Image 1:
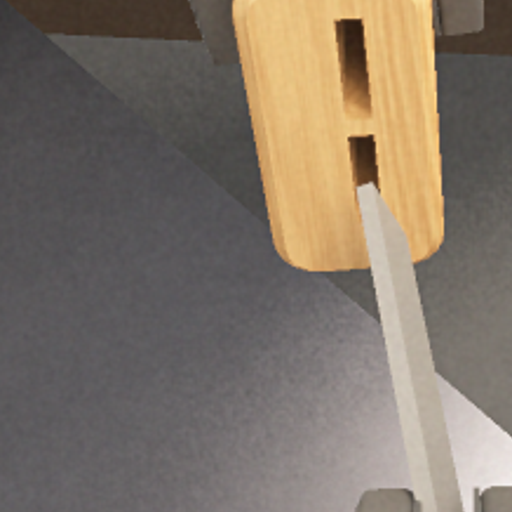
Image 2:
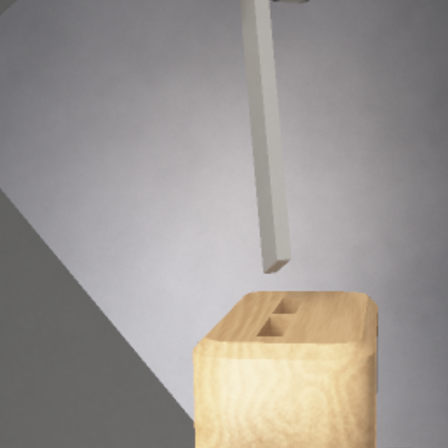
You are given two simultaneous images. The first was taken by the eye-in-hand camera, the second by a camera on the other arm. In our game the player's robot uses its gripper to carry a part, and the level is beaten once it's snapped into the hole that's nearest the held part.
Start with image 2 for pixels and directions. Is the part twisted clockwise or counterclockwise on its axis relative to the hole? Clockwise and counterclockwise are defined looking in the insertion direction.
counterclockwise
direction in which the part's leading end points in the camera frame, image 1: [-0.21, -0.84, 0.49]
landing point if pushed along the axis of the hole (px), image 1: (380, 183)
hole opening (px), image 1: (365, 180)
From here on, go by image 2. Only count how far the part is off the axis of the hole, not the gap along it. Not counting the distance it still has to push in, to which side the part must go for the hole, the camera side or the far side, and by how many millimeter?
To the camera side, 1.2 mm.
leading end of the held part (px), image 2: (276, 267)
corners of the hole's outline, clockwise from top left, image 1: (347, 136), (374, 134), (383, 221), (357, 223)
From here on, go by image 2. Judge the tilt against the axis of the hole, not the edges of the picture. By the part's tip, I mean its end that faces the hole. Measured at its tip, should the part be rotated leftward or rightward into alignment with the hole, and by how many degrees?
Leftward, 5°
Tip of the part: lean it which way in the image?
Left
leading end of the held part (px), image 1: (382, 211)
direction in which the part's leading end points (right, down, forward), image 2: [0.09, 0.99, -0.05]
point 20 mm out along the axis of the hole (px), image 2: (288, 204)
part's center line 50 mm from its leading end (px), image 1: (435, 481)
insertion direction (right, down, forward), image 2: [0.00, 0.98, 0.21]
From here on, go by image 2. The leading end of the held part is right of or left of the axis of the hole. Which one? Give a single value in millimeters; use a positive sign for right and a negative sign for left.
-2.3
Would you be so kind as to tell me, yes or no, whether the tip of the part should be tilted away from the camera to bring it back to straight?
Yes
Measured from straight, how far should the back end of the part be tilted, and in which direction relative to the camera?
15°, toward the camera
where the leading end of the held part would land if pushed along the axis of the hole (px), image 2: (277, 304)
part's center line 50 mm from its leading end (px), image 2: (255, 21)
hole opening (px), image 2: (288, 305)
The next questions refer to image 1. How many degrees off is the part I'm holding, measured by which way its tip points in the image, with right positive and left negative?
-7°
